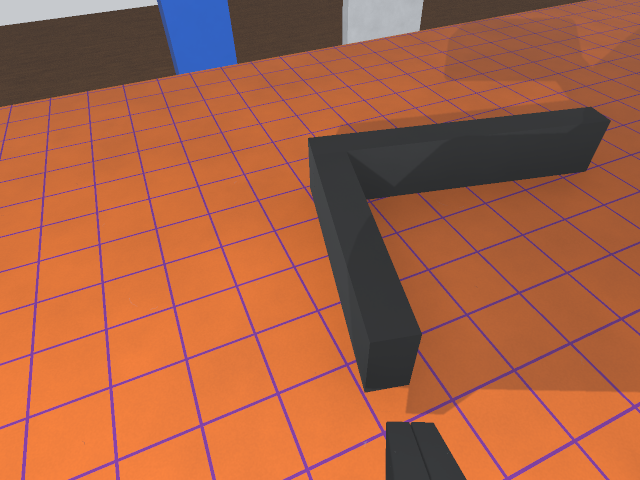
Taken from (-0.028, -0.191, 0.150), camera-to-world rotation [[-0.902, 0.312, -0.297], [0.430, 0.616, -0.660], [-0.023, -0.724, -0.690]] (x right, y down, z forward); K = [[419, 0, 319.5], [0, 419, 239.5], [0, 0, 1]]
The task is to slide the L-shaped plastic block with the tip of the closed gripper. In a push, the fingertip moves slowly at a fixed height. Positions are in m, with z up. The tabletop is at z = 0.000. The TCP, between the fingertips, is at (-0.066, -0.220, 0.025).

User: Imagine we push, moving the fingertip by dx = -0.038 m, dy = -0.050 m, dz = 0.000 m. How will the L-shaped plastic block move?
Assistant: It slides along with almost no turn.
